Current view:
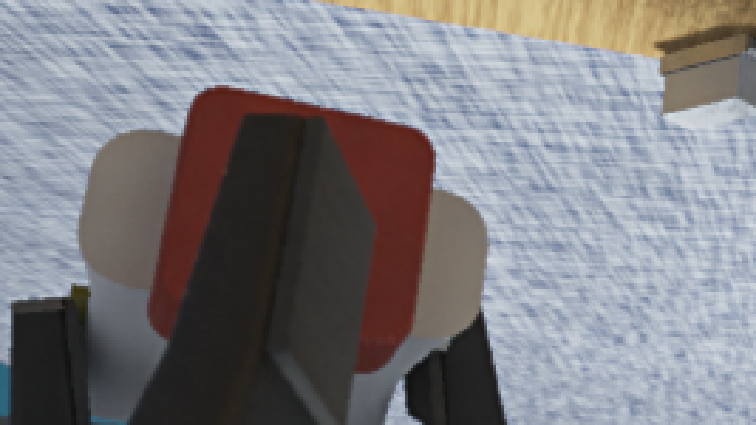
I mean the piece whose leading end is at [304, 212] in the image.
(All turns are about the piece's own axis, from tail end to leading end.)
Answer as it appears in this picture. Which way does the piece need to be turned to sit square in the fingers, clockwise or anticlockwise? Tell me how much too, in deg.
17° anticlockwise
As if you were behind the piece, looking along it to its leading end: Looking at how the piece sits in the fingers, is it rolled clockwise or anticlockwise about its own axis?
anticlockwise
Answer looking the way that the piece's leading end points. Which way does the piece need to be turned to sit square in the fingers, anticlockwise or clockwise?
clockwise
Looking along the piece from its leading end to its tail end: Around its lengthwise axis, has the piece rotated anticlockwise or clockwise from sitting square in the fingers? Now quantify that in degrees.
17° clockwise
